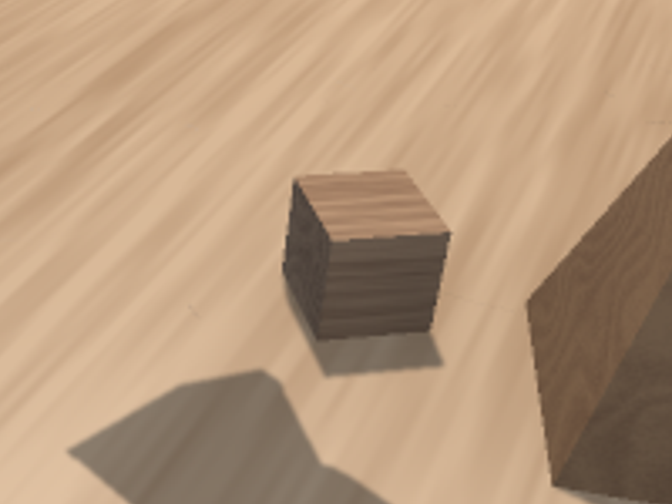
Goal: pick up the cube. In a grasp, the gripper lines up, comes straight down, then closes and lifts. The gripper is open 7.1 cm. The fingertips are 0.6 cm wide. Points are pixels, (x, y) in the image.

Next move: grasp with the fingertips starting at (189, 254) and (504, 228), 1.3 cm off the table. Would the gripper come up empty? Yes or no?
No
